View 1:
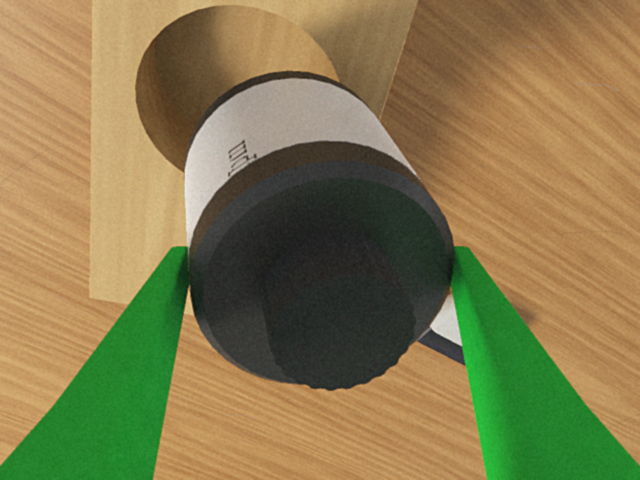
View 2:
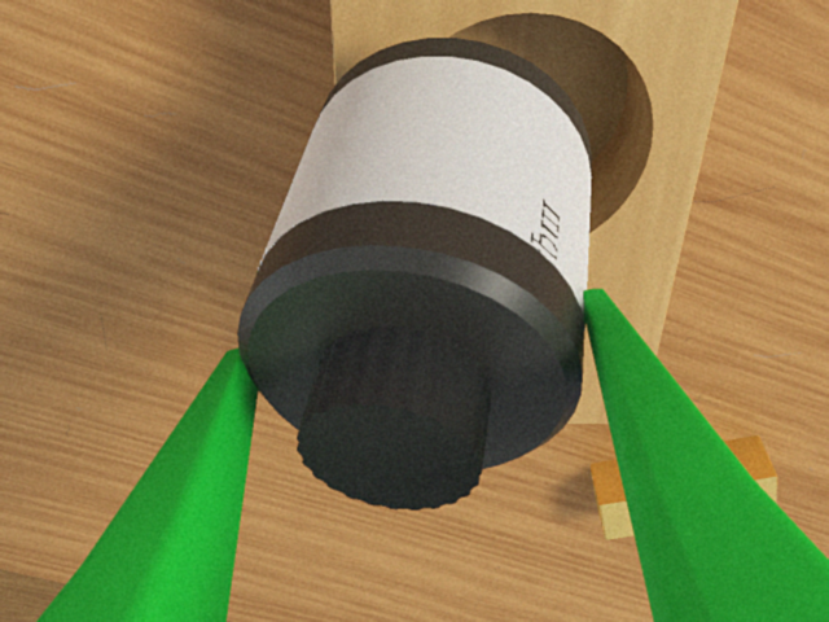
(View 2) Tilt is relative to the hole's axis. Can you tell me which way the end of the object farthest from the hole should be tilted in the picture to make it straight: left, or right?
Right
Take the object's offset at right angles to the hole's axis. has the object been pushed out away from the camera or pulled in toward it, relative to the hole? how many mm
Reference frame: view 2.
pulled in toward the camera, 7.8 mm
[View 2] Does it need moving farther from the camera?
Yes.
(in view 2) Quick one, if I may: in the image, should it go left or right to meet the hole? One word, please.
right
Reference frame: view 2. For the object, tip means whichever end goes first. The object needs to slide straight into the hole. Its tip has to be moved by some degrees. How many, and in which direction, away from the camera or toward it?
8 degrees, away from the camera.
